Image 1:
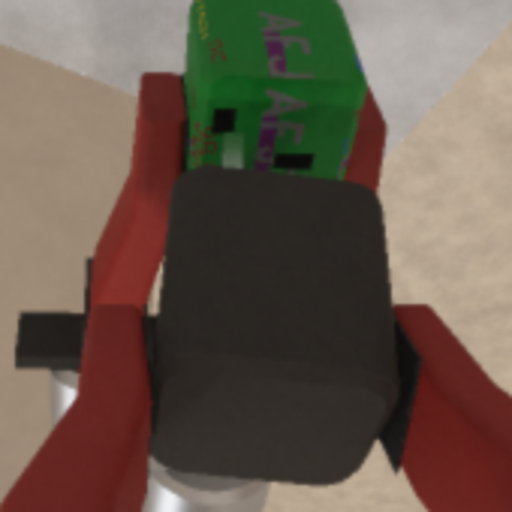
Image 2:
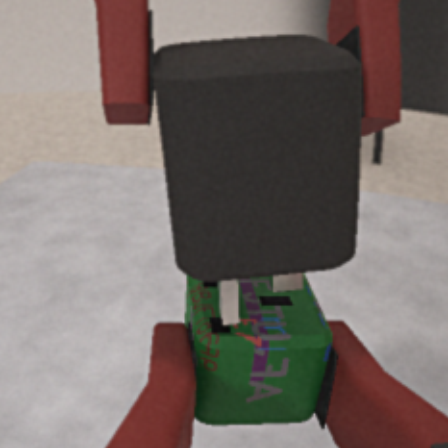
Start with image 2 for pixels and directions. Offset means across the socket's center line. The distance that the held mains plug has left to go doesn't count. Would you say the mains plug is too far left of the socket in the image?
No
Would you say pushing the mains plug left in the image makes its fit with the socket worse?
No
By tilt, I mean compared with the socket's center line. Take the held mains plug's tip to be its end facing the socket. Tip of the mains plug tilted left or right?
Right
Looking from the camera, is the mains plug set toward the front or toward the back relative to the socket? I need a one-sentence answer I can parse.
It is set toward the front.
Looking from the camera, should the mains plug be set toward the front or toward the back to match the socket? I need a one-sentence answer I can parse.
It should be set toward the back.
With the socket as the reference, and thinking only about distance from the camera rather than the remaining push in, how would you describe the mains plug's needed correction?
Further from the camera
